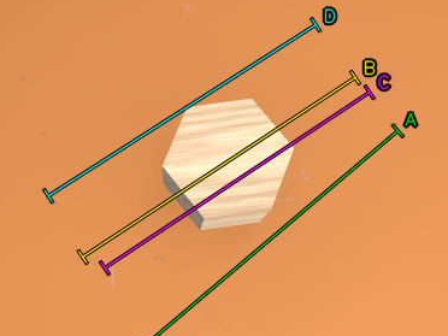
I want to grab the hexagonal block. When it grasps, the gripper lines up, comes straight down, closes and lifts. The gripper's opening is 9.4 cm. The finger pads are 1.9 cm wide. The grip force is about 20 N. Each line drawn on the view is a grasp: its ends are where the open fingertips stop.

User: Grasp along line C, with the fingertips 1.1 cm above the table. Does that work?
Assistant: Yes.
